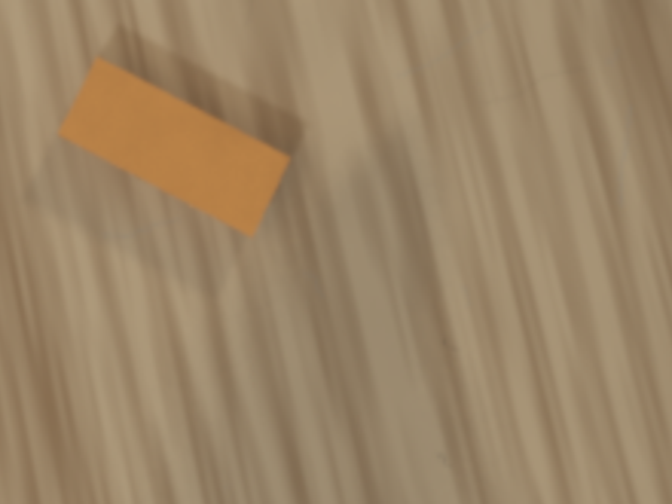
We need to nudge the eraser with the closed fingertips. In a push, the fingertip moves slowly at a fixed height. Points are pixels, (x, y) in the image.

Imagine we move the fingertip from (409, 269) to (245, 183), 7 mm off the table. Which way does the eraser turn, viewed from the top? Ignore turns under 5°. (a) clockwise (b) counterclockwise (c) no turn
c
